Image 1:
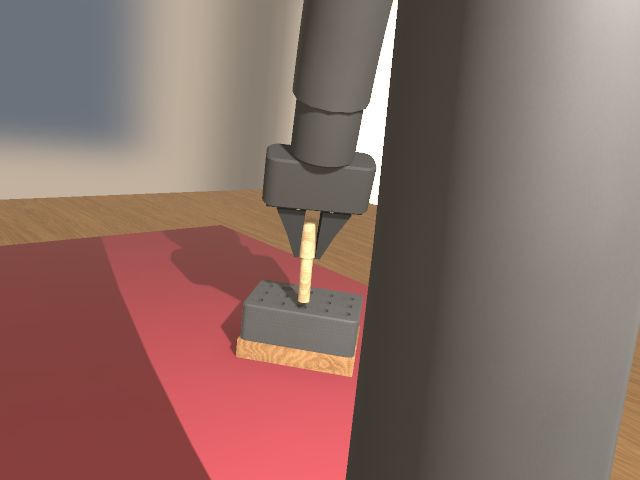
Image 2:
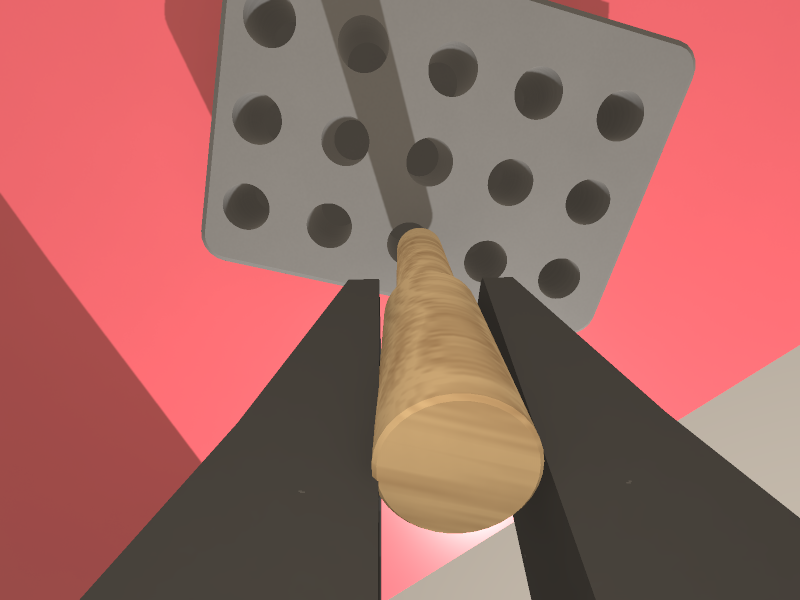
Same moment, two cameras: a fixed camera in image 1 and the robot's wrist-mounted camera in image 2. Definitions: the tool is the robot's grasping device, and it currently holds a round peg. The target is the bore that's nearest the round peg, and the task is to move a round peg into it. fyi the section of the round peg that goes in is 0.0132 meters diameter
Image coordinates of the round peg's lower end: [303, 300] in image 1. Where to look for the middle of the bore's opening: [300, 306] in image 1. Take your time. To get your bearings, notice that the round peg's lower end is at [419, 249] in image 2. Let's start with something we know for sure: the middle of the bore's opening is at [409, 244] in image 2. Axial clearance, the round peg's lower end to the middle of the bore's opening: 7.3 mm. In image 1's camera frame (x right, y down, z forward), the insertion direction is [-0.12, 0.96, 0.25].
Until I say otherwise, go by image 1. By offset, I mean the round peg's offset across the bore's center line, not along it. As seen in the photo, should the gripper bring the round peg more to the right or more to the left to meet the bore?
It should bring it more to the left.

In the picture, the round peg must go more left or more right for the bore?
More left

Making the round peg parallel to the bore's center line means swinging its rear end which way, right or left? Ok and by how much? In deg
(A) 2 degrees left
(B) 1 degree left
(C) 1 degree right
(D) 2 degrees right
D

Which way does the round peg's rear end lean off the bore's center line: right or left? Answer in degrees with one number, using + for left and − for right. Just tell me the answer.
2

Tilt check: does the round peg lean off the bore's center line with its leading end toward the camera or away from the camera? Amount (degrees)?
0 degrees

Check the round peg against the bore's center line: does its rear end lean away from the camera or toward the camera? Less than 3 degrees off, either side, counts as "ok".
ok
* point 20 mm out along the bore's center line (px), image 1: [302, 289]
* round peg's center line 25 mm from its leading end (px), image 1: [305, 279]
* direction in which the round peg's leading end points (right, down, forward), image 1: [-0.08, 0.96, 0.26]
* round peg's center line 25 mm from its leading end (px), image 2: [423, 274]
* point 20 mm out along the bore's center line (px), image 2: [413, 261]
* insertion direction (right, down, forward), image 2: [-0.04, -0.34, 0.94]
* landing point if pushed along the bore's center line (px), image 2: [417, 244]
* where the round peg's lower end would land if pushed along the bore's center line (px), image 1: [302, 306]

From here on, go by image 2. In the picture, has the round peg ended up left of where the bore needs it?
No

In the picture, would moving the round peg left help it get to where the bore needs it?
Yes
